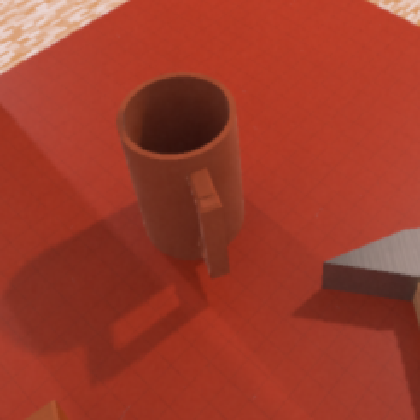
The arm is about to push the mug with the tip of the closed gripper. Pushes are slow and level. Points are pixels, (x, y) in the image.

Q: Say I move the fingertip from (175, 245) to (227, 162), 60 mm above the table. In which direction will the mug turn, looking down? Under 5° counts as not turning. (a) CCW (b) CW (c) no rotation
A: a
